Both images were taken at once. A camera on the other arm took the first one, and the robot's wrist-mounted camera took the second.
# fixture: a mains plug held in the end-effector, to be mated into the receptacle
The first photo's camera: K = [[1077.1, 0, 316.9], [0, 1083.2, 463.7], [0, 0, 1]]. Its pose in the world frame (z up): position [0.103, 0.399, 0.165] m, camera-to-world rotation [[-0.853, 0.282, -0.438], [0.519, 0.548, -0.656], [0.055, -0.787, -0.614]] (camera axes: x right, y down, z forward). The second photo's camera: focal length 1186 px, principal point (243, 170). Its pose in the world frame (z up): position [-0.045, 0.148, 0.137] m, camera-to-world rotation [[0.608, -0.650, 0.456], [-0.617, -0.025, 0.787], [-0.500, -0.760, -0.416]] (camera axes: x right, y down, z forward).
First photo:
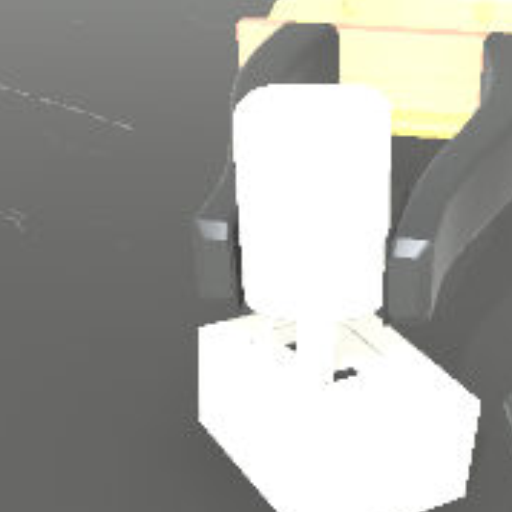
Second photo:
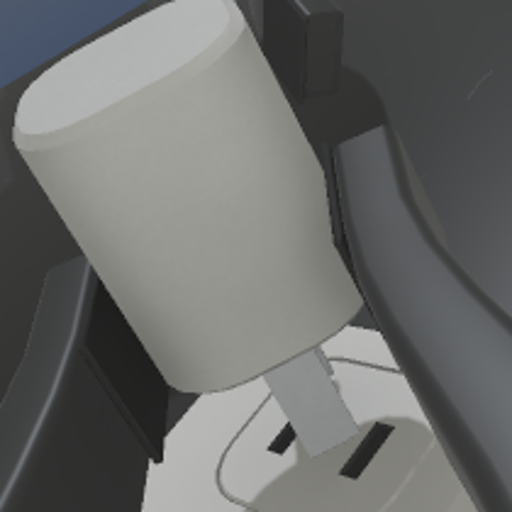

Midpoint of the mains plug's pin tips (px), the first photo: (318, 362)
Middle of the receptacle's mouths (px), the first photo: (322, 359)
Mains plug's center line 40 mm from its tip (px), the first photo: (313, 164)
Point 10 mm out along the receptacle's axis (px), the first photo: (325, 314)
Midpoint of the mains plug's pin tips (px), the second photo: (323, 412)
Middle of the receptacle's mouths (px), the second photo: (328, 438)
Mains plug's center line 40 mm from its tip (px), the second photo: (166, 138)
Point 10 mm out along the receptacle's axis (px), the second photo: (287, 379)
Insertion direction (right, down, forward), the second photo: [0.50, 0.76, 0.42]
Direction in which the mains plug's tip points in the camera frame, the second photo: [0.44, 0.80, 0.41]
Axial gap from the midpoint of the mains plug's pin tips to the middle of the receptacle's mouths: 1.1 mm
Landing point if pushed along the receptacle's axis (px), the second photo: (327, 419)
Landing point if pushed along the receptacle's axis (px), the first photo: (317, 368)
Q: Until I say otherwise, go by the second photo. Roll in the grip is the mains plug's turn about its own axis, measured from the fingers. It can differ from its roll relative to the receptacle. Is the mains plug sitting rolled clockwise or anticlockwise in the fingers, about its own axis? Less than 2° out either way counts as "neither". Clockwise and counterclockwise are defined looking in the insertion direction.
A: Anticlockwise
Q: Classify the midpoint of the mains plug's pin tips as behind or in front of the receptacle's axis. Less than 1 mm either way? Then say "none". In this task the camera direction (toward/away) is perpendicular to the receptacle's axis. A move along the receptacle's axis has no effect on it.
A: Behind
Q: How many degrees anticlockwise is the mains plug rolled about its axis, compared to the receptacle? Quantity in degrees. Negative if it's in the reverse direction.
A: -34.4
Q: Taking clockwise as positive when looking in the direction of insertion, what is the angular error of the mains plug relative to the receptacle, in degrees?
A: 34.4°
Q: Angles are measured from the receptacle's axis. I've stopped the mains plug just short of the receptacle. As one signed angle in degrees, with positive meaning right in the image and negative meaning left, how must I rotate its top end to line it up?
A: -4.2°
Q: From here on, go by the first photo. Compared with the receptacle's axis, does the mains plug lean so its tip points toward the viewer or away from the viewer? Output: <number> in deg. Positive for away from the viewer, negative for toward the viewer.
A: +0.7
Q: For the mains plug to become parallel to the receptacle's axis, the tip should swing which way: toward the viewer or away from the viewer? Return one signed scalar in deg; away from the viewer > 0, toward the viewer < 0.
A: -0.7
